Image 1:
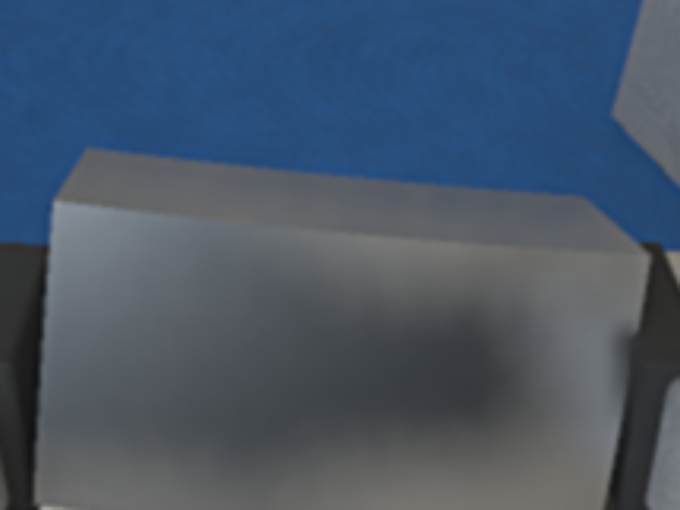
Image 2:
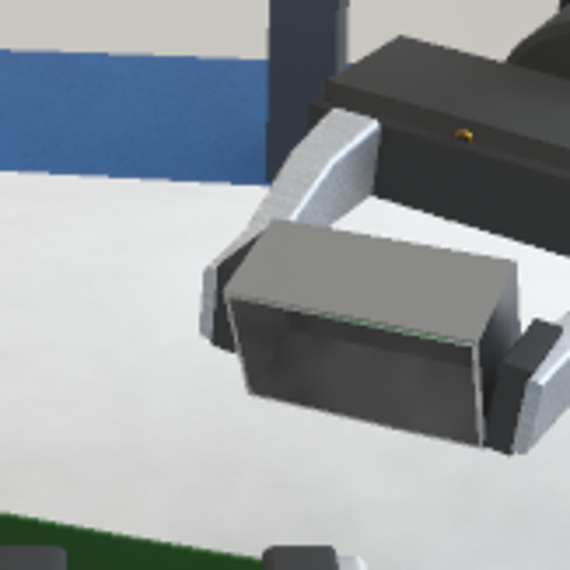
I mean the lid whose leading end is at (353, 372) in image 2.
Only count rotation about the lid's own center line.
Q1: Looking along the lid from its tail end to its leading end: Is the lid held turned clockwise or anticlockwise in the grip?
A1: clockwise

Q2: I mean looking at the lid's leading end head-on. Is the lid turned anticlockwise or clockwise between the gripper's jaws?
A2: anticlockwise
